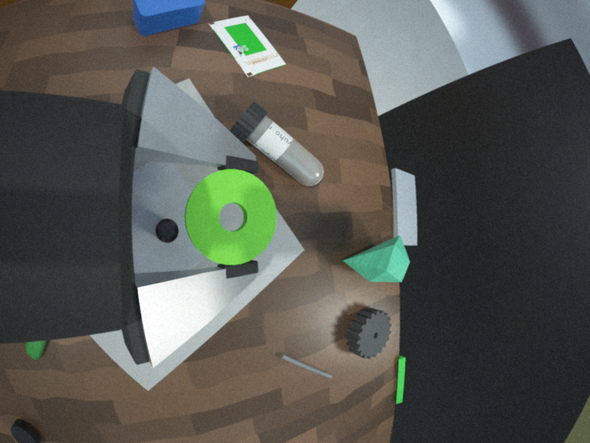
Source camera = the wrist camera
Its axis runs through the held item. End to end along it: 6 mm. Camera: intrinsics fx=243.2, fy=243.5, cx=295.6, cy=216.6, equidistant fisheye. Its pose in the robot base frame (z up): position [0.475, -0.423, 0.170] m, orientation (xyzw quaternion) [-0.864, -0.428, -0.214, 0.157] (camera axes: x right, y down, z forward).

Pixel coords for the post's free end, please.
(167, 230)
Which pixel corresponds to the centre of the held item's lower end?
(230, 217)
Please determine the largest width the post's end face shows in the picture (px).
17
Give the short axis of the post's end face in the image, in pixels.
16
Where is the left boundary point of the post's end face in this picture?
(158, 230)
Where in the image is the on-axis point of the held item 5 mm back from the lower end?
(233, 217)
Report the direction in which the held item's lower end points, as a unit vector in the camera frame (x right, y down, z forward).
[-0.51, 0.00, 0.86]
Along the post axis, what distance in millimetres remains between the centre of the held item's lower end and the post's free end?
Can't tell exactly from nearly end-on: roughly 17 to 32 mm. A side view would help.
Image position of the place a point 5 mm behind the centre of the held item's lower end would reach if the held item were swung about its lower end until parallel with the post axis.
(233, 216)
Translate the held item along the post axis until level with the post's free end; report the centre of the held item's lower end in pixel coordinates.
(221, 220)
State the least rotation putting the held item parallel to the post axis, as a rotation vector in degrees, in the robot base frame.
[-3, -4, 0]
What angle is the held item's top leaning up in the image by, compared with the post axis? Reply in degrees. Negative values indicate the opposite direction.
-5
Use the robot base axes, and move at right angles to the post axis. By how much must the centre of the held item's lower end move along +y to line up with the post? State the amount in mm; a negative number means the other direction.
-27.8
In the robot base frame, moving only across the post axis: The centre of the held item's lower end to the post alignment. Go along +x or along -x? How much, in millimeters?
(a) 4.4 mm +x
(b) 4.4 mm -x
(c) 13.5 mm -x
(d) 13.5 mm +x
c
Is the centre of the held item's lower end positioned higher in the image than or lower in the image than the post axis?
higher
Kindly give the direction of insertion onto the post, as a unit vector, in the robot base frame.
[0.00, 0.00, -1.00]
